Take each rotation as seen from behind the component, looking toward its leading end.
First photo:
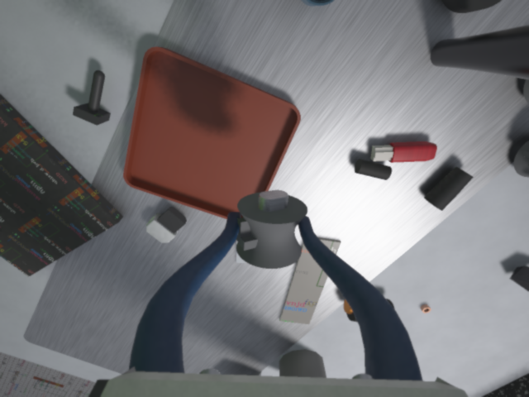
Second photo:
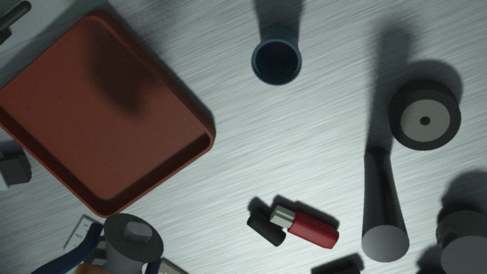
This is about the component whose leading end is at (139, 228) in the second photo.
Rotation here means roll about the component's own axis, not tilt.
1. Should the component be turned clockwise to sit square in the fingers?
No
